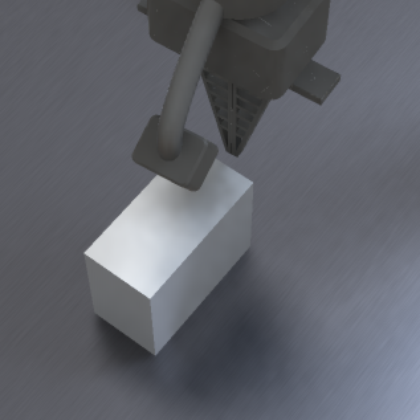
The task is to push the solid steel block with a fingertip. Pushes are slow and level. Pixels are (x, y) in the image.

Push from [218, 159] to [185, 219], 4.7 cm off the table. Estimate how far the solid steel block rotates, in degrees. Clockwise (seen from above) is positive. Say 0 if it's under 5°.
0
